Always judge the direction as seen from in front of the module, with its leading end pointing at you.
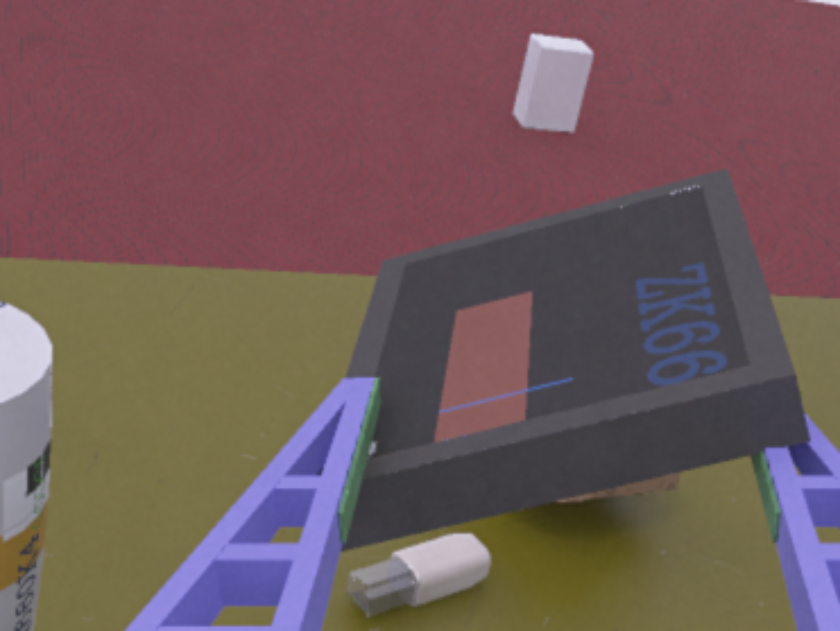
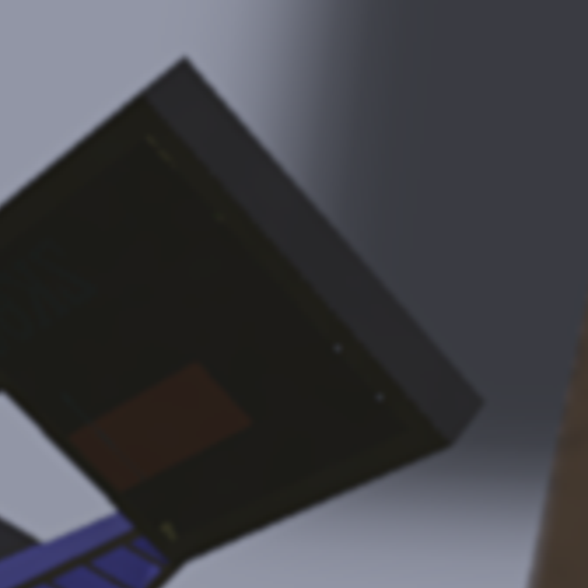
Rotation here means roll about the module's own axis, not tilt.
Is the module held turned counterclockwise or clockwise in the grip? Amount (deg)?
clockwise, 16°

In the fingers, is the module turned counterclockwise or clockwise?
clockwise
